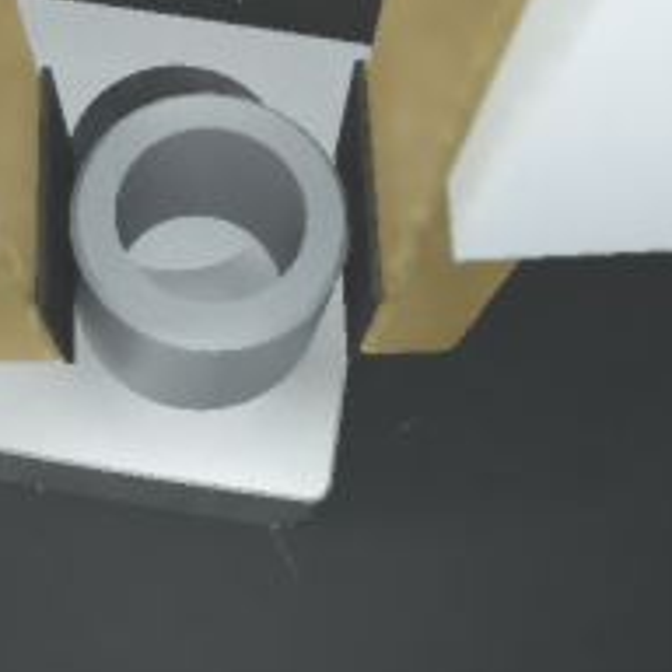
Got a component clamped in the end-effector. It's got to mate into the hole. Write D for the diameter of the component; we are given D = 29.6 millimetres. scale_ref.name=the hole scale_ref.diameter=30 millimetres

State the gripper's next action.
Swing the component's top 2 degrees left and 3 degrees towards the camera, pivoting on its lower end. Move the component 3 mm left and 21 mm away from the camera. Then slide it straight in.
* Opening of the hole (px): (177, 164)
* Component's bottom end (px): (198, 292)
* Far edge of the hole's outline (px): (180, 65)
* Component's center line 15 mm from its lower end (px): (206, 244)
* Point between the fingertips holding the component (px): (207, 256)
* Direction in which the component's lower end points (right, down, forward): [-0.08, 0.48, 0.87]
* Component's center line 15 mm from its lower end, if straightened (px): (200, 250)
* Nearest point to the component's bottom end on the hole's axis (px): (177, 129)
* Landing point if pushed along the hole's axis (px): (197, 318)
